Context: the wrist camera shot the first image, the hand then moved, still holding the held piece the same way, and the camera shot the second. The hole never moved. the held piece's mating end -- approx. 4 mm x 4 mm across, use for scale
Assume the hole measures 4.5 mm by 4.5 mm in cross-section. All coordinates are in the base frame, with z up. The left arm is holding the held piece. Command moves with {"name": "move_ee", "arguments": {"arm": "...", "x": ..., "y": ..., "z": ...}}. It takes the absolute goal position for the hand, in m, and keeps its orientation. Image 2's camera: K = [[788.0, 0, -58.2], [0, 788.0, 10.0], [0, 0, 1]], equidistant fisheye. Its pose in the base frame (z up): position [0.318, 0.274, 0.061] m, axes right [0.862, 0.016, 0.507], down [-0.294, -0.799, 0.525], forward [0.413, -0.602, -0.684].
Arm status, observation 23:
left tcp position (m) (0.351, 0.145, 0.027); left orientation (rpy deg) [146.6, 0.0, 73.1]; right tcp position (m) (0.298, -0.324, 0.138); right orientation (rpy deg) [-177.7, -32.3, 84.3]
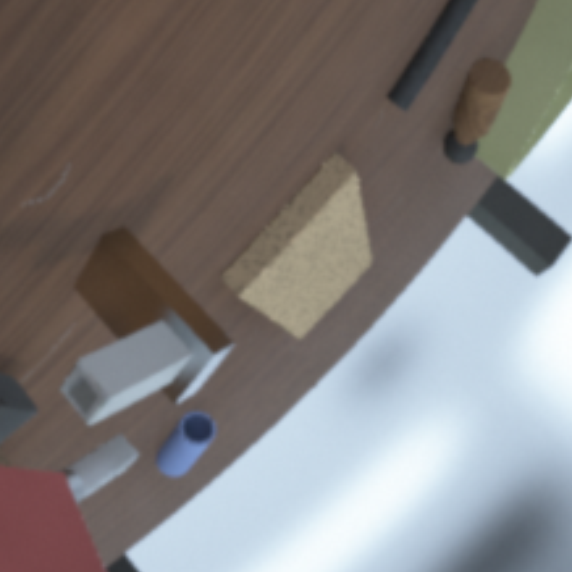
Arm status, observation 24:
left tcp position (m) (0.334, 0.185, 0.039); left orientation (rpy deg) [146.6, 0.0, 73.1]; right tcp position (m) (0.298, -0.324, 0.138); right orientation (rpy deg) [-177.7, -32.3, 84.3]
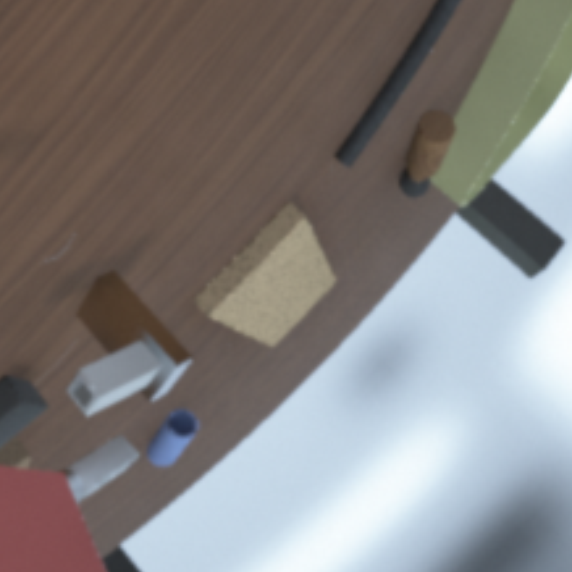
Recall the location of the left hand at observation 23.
(0.351, 0.145, 0.027)

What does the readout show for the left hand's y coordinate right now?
0.185 m

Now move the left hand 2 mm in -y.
{"name": "move_ee", "arguments": {"arm": "left", "x": 0.334, "y": 0.183, "z": 0.039}}

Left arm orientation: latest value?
[146.6, 0.0, 73.1]
